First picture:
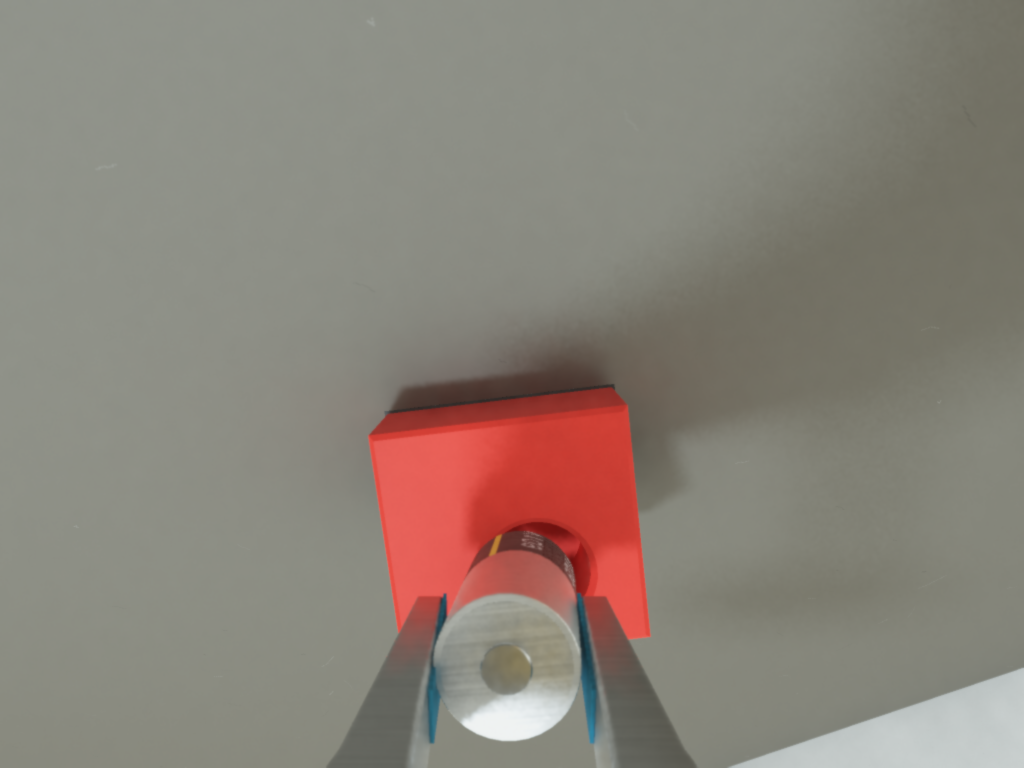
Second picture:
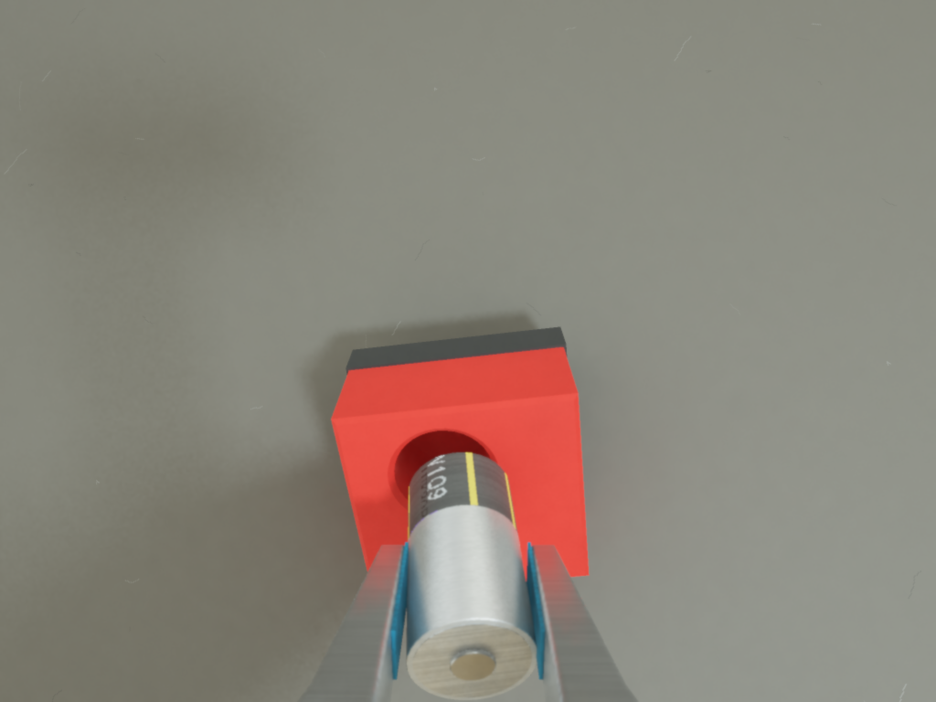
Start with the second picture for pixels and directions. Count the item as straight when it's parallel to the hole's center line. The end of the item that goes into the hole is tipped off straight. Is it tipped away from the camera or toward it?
toward

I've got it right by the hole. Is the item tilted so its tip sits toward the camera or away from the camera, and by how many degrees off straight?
Tip toward the camera, 7°

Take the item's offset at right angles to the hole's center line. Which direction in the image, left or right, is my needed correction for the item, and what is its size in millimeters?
Left, 5.3 mm

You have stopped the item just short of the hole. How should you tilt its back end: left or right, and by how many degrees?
Left, 4°

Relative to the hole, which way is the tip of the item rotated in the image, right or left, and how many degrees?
Left, 4 degrees
